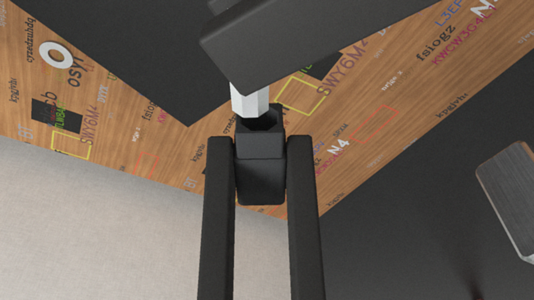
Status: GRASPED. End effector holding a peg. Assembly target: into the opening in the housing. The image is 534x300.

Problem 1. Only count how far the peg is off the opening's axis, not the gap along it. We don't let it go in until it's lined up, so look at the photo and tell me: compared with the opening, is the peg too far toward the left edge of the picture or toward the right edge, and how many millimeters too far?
Toward the left edge, 3 mm
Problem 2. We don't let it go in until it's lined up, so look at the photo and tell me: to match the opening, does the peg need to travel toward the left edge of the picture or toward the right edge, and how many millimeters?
Toward the right edge, 3 mm
